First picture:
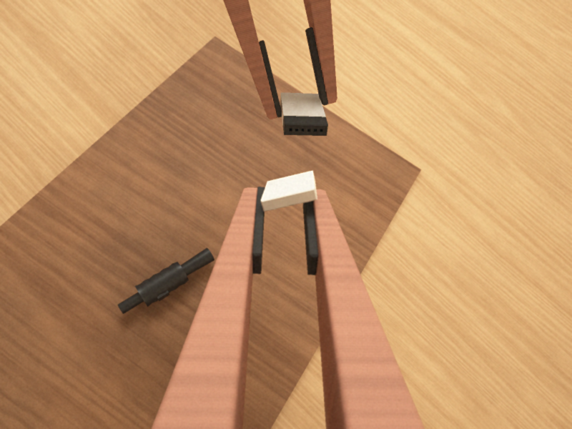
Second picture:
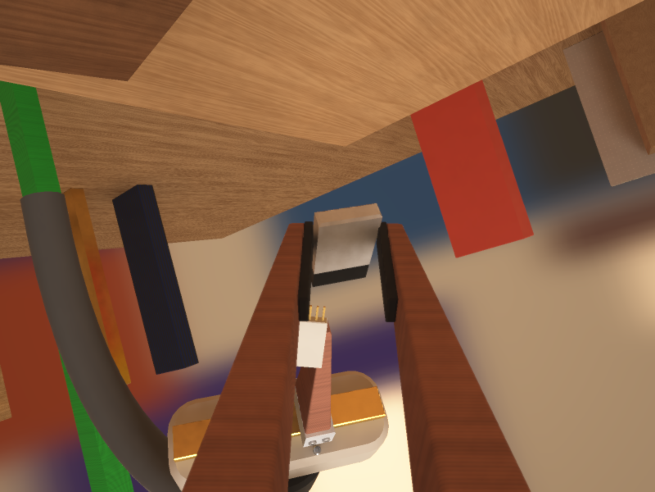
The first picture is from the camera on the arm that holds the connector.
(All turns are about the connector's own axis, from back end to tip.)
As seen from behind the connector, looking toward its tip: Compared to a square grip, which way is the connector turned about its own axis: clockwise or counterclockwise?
counterclockwise
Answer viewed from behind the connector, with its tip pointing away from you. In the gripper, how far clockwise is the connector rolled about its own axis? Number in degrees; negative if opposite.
-16
